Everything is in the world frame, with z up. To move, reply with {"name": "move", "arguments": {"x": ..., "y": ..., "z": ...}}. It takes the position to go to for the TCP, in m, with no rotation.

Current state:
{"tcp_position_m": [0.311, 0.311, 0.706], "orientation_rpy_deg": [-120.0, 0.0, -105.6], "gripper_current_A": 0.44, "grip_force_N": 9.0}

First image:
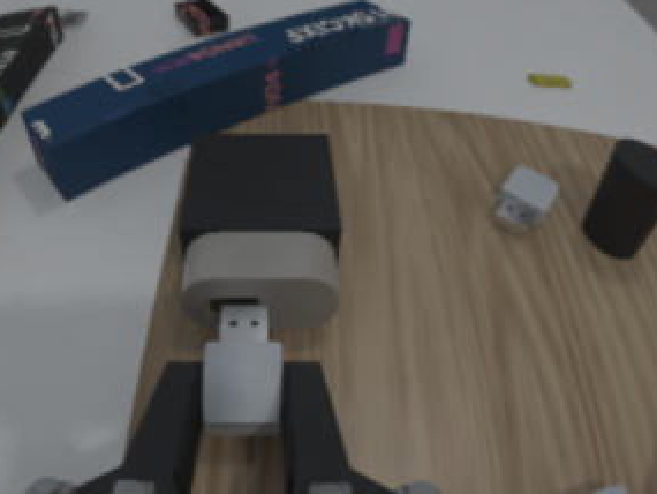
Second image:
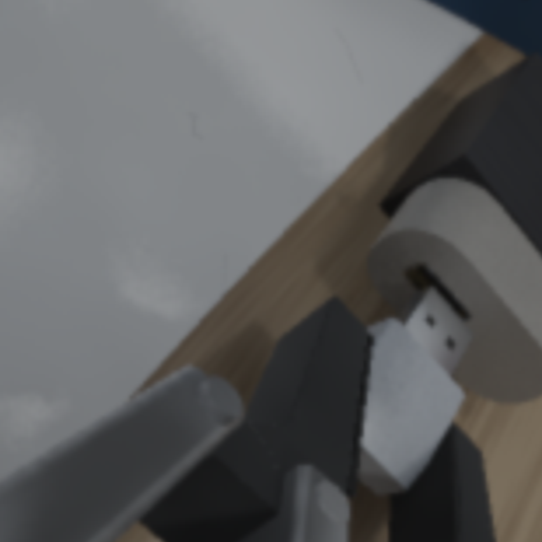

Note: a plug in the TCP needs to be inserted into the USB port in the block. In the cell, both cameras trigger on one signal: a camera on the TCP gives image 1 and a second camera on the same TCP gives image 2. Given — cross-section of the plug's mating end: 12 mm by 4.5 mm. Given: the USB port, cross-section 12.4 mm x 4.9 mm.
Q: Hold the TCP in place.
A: {"name": "move", "arguments": {"x": 0.311, "y": 0.311, "z": 0.706}}
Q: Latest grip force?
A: 9.0 N
